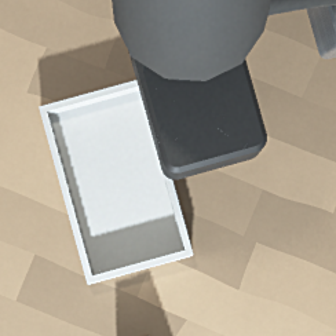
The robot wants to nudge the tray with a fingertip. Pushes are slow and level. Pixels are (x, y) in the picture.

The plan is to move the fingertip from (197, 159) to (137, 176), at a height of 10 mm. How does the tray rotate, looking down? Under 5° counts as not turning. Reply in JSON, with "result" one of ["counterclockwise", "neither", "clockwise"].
{"result": "neither"}
